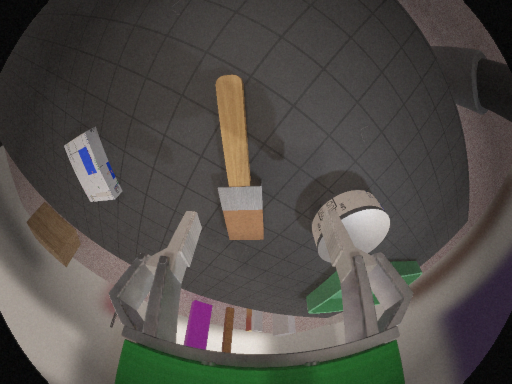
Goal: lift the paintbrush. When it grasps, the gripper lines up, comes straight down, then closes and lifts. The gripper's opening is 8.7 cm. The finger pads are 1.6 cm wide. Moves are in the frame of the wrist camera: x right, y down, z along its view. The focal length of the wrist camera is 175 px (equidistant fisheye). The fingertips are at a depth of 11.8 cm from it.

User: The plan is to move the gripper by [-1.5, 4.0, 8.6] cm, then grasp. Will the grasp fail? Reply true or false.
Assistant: true

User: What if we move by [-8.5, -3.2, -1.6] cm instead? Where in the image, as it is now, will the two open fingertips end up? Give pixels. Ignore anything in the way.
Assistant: [102, 177] and [193, 170]

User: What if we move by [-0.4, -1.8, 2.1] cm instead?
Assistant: [202, 193] and [308, 193]

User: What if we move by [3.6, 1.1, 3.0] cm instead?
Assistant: [251, 228] and [345, 224]

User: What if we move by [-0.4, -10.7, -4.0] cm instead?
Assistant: [185, 52] and [326, 49]

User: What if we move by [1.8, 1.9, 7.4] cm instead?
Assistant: [236, 226] and [312, 225]

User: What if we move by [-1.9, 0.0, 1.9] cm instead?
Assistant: [185, 215] and [291, 216]
